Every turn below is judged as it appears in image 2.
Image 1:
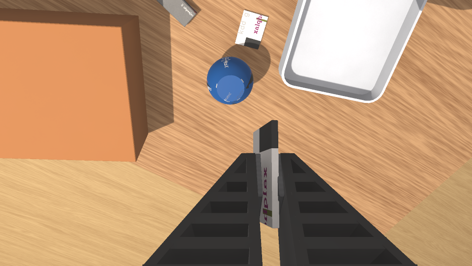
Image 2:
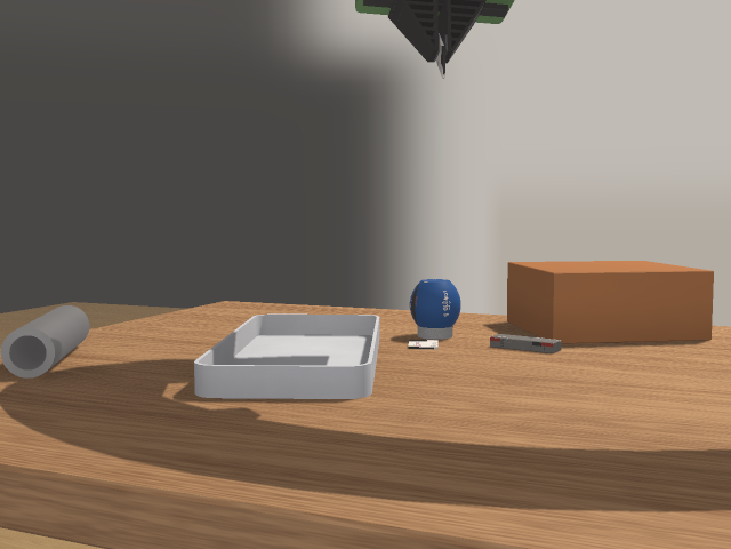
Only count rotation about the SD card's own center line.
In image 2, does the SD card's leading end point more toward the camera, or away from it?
Toward

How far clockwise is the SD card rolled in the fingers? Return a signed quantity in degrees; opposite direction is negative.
-10
